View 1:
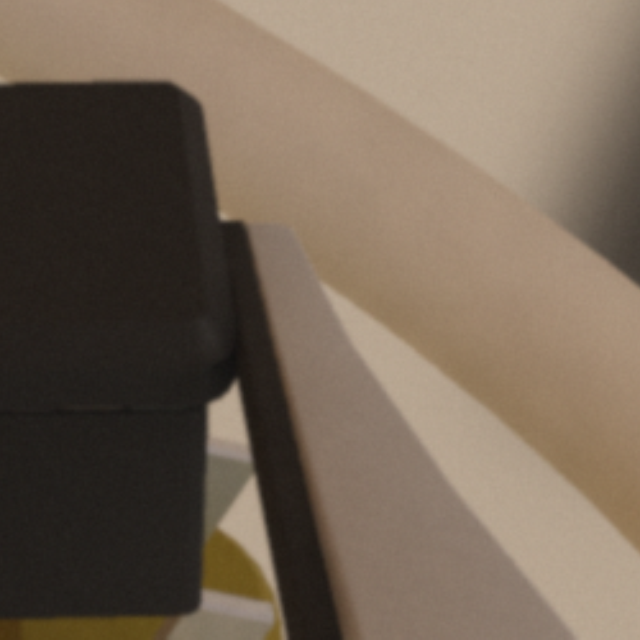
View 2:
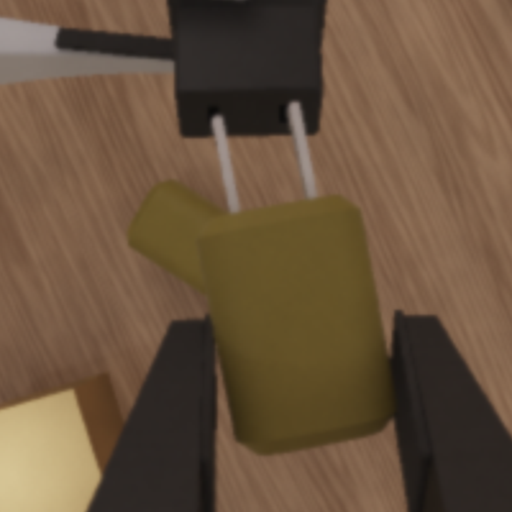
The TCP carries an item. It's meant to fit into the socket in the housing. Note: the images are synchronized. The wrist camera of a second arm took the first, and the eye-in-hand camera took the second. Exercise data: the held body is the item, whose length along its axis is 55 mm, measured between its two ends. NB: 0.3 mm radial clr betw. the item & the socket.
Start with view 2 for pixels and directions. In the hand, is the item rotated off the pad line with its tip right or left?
left
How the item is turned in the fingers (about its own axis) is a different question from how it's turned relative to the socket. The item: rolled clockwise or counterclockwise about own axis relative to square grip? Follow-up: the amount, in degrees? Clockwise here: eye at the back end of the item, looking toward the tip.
2 degrees clockwise
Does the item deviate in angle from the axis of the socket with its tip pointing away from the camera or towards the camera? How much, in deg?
20 degrees towards
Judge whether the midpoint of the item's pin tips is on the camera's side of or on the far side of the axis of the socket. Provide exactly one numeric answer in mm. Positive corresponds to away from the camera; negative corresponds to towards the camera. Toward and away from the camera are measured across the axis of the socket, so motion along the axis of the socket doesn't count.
-12.0
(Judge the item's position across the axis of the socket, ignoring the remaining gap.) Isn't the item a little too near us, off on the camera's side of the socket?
Yes
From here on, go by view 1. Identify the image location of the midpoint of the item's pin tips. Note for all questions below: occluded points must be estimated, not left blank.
[227, 519]
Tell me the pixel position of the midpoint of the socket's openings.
[60, 469]
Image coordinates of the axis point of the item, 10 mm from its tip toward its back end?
[177, 593]
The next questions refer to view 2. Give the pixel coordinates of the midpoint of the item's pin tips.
[254, 112]
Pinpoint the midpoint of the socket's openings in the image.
[249, 114]
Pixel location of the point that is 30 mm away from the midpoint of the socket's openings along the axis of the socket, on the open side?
[252, 272]
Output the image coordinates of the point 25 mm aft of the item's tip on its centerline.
[283, 259]
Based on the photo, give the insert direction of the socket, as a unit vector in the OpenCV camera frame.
[-0.02, -0.98, 0.22]
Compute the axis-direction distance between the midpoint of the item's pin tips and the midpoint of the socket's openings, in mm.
6.1
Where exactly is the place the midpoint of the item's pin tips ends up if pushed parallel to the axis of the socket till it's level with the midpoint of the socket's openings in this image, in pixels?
[254, 80]
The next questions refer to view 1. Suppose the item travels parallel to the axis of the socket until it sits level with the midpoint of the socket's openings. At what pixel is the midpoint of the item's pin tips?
[230, 456]
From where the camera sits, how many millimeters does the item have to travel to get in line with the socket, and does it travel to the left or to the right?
11.9 mm, to the left
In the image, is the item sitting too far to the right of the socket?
Yes
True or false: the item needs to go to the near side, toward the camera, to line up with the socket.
True
